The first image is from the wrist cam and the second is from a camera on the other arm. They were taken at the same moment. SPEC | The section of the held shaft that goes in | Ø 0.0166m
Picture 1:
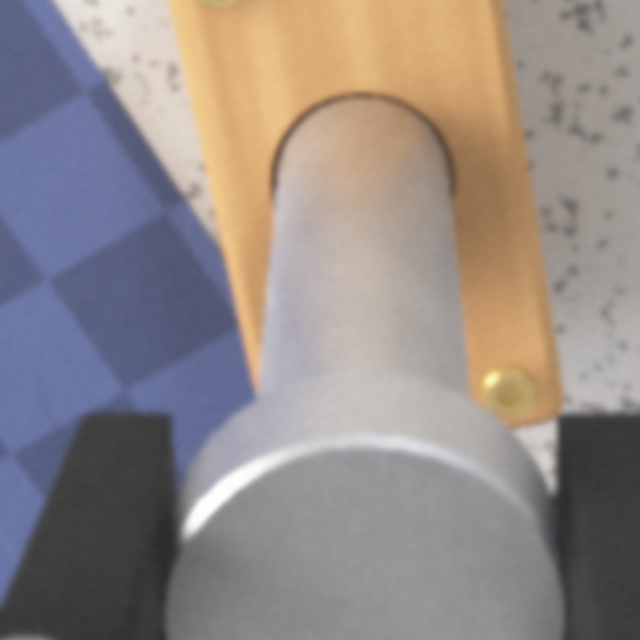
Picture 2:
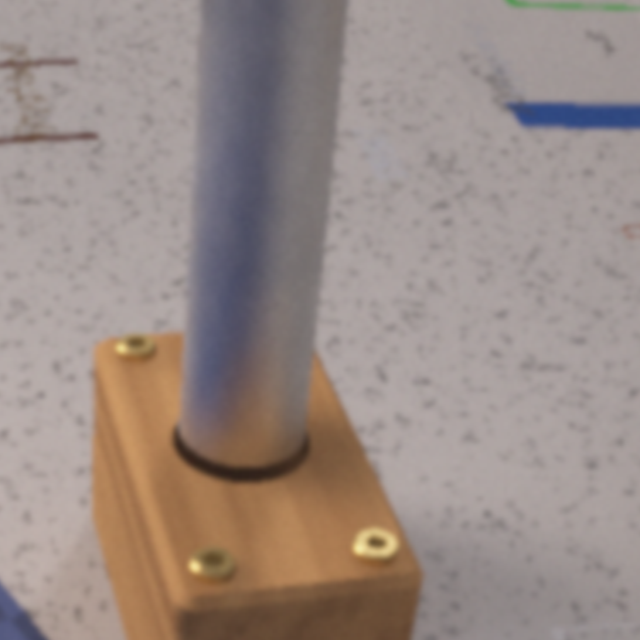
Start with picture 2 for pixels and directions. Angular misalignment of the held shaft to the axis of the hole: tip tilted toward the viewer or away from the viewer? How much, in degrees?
0.0°

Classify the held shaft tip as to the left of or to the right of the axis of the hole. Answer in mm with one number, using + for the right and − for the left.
0.0

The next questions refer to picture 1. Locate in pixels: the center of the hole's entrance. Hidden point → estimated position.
(362, 182)

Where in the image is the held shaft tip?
(363, 179)

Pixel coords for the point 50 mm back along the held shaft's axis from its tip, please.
(364, 405)

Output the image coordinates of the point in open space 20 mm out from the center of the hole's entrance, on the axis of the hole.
(362, 259)

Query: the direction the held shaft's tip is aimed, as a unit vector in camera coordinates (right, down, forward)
[0.00, -0.43, 0.90]

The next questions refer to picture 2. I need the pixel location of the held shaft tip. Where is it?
(242, 428)

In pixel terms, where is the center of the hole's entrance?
(241, 440)

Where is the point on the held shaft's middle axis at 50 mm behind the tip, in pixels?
(268, 81)

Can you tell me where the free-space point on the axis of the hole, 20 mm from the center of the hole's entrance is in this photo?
(251, 312)

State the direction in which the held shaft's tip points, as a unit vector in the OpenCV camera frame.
[0.00, 0.71, 0.71]

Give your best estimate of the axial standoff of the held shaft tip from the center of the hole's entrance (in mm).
1.4 mm

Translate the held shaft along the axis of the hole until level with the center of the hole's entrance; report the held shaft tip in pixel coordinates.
(241, 436)

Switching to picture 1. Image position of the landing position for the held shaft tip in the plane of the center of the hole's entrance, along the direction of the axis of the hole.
(363, 174)

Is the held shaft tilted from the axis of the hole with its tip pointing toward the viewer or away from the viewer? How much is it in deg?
0.0°
